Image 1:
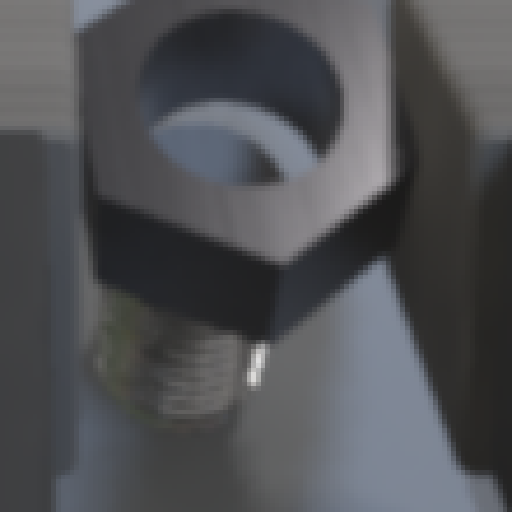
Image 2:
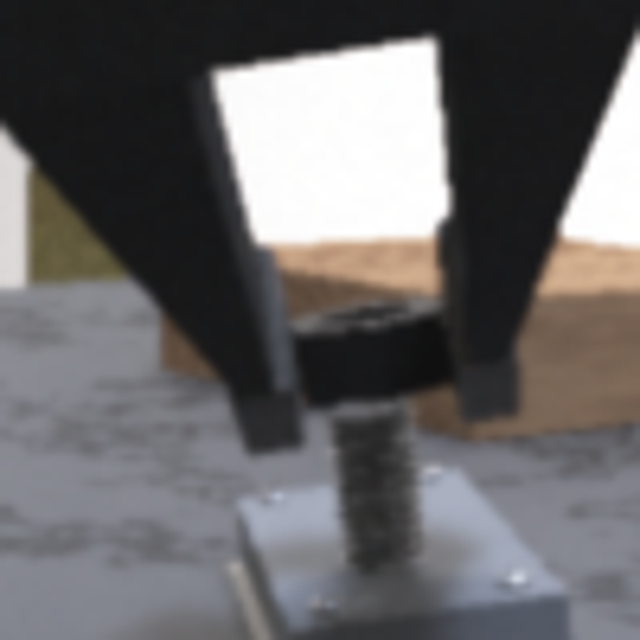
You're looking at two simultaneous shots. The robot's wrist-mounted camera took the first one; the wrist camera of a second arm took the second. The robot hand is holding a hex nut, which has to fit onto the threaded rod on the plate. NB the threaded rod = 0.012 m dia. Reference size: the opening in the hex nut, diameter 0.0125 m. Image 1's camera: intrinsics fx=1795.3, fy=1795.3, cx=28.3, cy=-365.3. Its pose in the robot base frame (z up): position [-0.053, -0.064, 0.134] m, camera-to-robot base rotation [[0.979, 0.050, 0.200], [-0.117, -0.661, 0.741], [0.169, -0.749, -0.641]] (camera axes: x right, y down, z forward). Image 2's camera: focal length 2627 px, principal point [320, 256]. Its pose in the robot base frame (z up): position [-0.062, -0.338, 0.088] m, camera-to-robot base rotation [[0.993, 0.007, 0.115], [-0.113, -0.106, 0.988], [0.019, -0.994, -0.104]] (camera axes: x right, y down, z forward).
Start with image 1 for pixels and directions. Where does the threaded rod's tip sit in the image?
[204, 195]
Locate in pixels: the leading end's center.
[228, 186]
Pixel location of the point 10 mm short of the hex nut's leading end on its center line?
[240, 96]
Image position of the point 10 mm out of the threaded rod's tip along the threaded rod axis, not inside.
[221, 106]
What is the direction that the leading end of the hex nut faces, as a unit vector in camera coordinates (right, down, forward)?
[0.00, 0.75, 0.66]
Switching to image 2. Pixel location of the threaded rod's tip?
[367, 404]
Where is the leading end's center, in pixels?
[376, 391]
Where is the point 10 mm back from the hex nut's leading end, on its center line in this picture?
[365, 315]
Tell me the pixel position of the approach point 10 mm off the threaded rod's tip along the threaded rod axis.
[359, 328]
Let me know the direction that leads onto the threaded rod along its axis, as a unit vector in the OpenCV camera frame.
[0.11, 0.99, 0.12]
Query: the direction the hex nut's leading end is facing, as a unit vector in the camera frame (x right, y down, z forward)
[0.15, 0.98, 0.12]
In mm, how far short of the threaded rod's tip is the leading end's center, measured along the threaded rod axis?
2 mm
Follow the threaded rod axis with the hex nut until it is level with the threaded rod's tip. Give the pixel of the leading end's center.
[378, 403]
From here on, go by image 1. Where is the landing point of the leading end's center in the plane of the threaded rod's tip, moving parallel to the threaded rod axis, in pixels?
[225, 200]
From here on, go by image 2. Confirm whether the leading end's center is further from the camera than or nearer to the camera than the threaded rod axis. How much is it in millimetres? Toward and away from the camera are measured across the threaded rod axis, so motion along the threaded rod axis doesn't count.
0 mm
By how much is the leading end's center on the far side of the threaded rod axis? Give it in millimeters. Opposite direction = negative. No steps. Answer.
0
